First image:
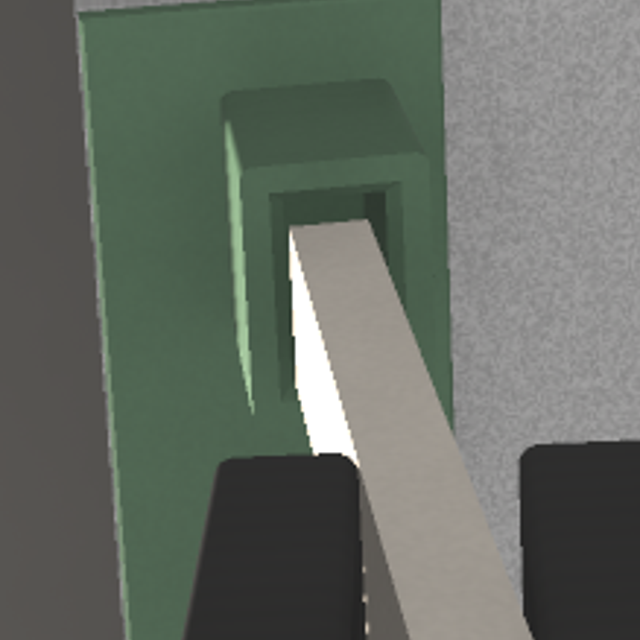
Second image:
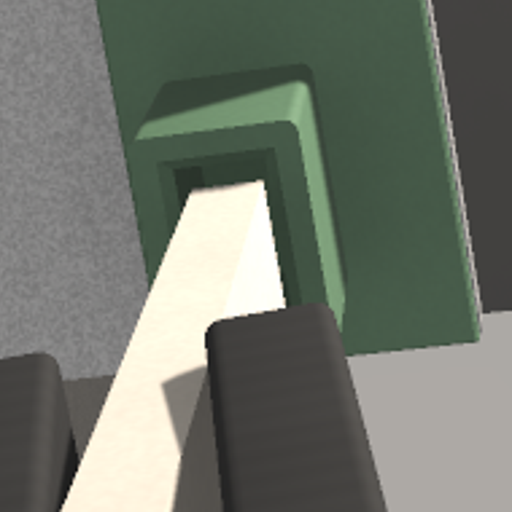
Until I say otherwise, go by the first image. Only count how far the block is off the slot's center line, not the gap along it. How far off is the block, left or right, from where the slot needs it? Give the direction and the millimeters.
1.0 mm left
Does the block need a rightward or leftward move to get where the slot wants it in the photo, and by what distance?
Rightward, 1.0 mm
